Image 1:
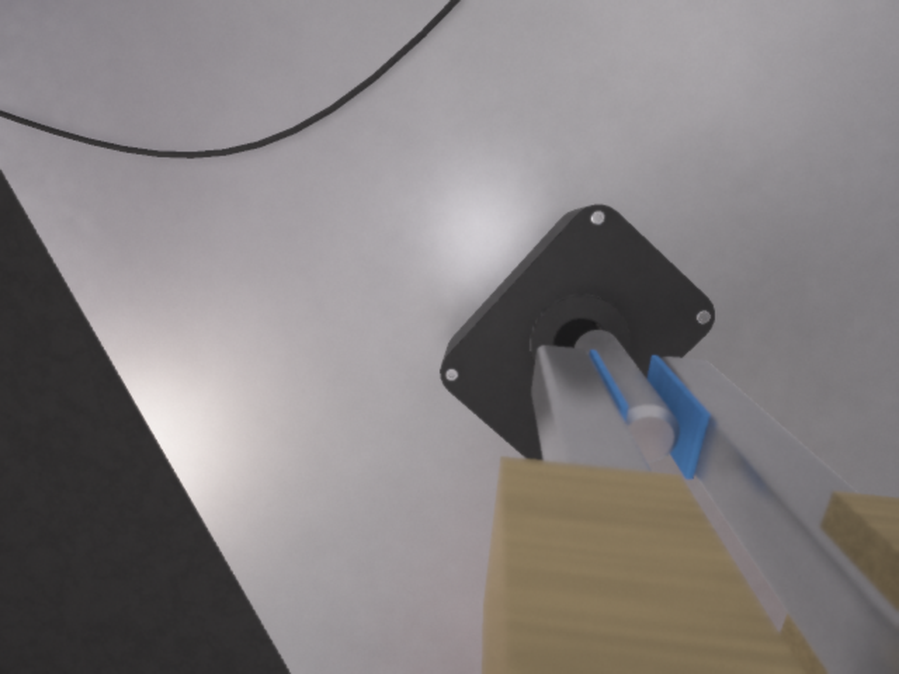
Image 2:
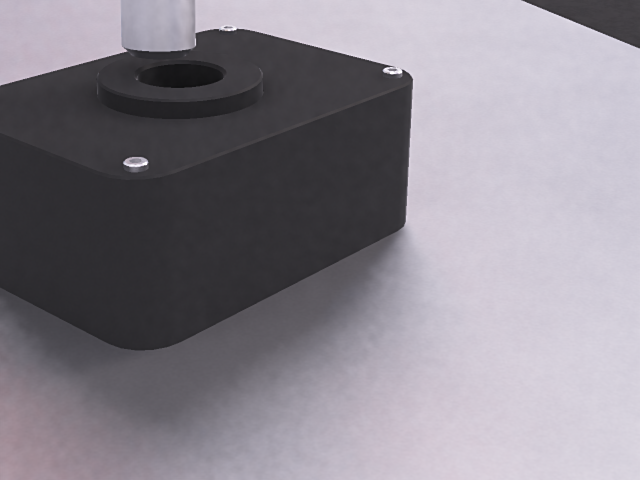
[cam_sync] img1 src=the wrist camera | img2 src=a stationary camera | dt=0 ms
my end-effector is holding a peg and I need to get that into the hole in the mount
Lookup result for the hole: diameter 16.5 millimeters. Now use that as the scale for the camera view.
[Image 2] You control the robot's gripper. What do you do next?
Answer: Tilt the peg's rear end 6.4 deg towards the camera, pivoting on its tip. Move the peg 3.9 mm right and 1.2 mm towards the camera. Then slide it straight in.
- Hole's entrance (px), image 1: (580, 344)
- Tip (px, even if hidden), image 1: (595, 349)
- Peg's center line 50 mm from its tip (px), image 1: (640, 425)
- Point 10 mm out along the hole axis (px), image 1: (586, 351)
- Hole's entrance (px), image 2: (180, 73)
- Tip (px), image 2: (158, 54)
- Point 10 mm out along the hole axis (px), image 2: (178, 21)
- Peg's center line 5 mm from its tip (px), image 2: (158, 28)
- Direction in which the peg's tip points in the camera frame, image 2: [-0.03, 0.95, 0.32]
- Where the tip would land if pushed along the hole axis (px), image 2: (159, 72)
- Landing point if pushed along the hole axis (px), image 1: (593, 347)
